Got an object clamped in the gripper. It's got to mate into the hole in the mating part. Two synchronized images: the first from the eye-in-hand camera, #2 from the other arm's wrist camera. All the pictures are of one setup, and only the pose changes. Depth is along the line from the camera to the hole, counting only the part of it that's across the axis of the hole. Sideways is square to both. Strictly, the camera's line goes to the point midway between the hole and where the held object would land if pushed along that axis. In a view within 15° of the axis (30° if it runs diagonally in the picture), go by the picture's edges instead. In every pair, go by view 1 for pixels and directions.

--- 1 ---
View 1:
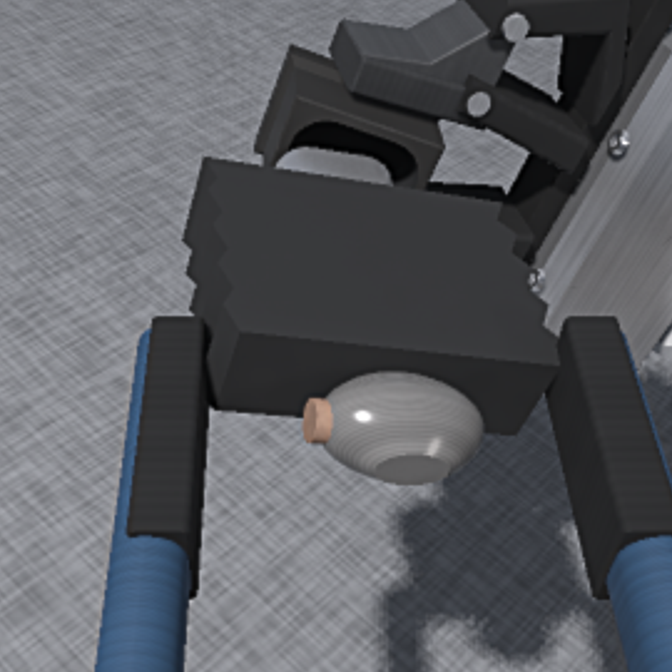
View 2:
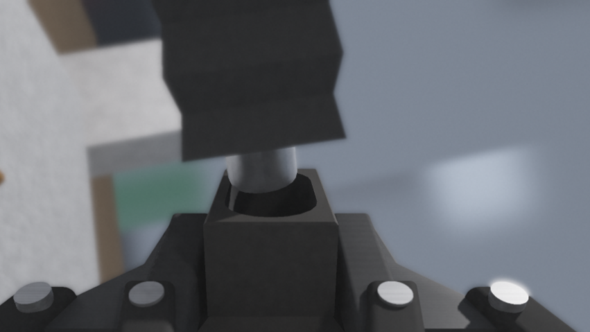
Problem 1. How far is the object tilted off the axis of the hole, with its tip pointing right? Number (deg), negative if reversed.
-6

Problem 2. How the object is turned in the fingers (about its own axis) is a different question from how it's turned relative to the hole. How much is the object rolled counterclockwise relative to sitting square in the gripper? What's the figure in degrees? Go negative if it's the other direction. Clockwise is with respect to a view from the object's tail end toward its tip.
-15

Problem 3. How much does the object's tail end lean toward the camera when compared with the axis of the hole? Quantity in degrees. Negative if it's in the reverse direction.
-11

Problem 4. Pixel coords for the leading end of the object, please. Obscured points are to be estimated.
[330, 176]

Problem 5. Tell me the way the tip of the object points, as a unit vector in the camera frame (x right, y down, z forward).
[-0.13, -0.72, 0.68]

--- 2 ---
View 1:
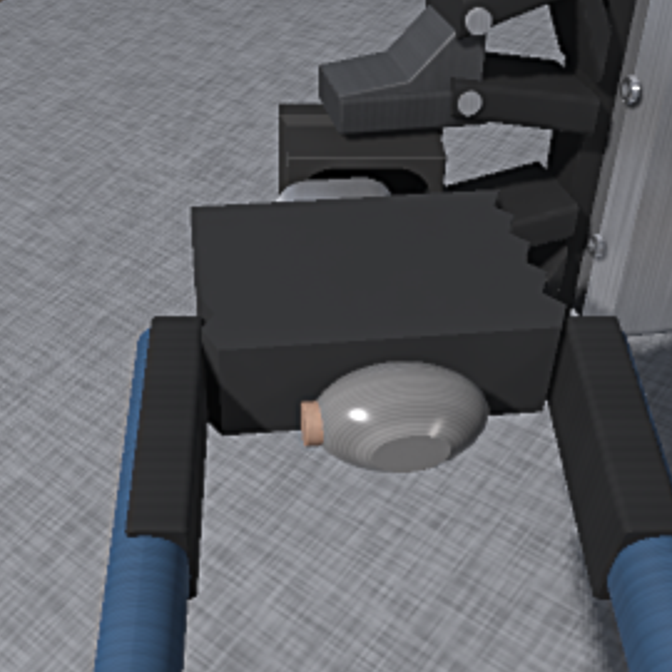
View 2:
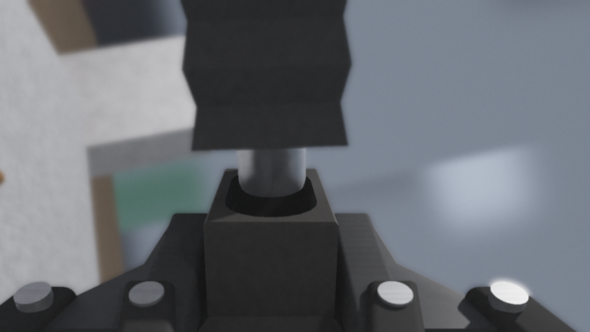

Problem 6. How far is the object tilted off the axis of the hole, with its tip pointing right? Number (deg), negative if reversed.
-6

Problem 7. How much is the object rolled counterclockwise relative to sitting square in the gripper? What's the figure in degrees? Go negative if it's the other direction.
0

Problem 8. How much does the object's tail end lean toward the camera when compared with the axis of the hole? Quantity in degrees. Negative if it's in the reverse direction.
-3

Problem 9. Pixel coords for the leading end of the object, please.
[332, 204]

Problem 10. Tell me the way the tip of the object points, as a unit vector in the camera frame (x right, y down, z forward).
[-0.11, -0.63, 0.77]

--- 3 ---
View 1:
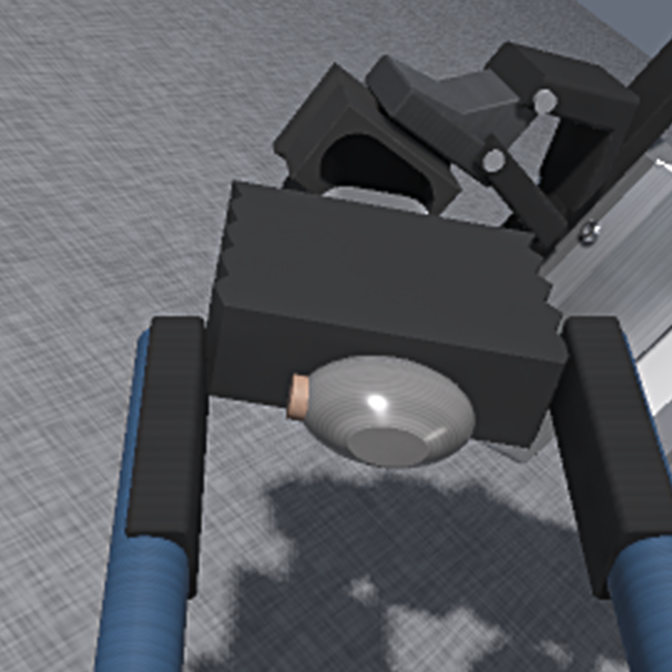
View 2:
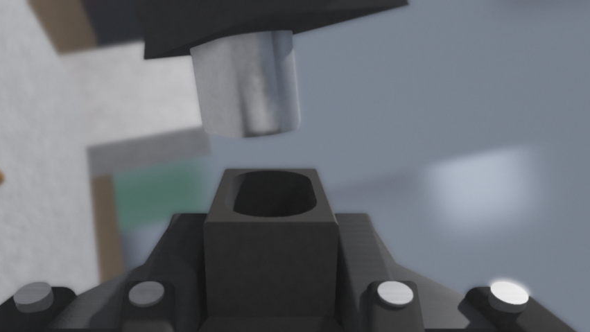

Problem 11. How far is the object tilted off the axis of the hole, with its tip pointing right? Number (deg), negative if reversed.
+7

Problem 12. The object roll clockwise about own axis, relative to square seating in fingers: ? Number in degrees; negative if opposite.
+10

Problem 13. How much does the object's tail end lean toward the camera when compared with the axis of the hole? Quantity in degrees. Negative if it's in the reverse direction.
-1

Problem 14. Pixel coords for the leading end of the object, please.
[371, 216]

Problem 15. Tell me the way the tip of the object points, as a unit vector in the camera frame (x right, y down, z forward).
[0.04, -0.58, 0.81]

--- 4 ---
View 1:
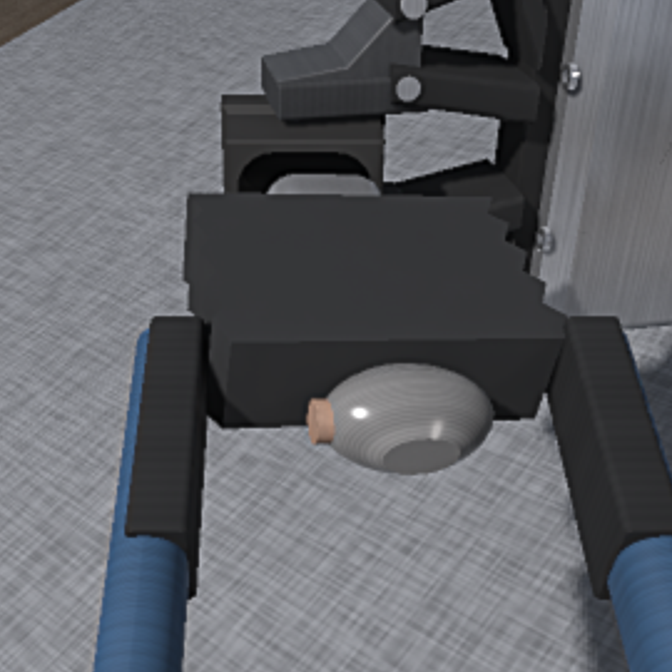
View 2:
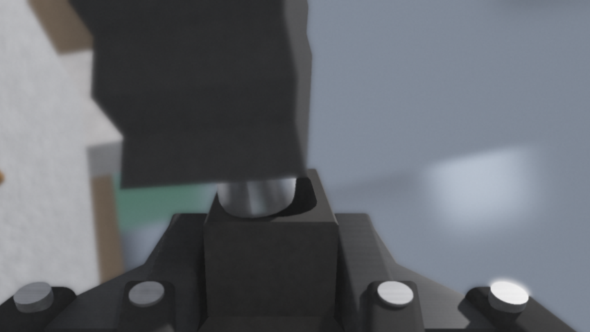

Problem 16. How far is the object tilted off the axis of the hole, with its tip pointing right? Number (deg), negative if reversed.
-9

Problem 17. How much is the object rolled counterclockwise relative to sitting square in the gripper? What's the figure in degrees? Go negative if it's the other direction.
-6

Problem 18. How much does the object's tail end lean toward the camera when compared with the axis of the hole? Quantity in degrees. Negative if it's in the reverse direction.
-8

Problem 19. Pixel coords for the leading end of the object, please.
[322, 199]

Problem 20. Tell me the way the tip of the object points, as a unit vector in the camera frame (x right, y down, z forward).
[-0.17, -0.64, 0.75]

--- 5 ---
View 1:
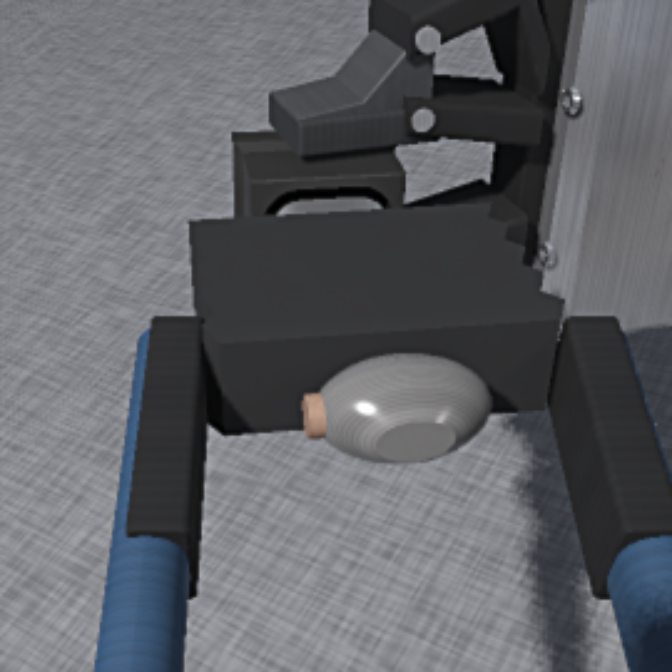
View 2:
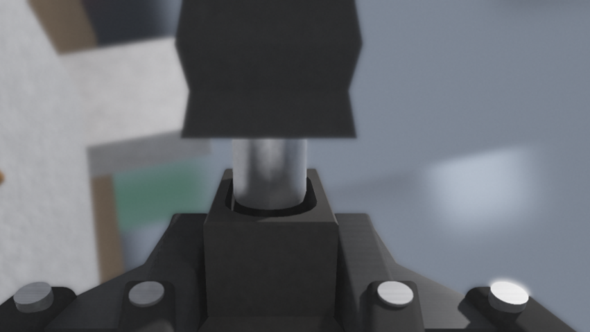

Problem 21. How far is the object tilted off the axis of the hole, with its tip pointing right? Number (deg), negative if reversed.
0

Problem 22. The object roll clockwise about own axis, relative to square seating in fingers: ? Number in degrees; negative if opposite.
0

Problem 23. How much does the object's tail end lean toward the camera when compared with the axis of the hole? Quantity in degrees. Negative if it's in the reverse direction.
0

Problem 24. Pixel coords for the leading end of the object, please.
[328, 224]

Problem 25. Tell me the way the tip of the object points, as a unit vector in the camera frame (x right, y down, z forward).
[-0.13, -0.55, 0.82]
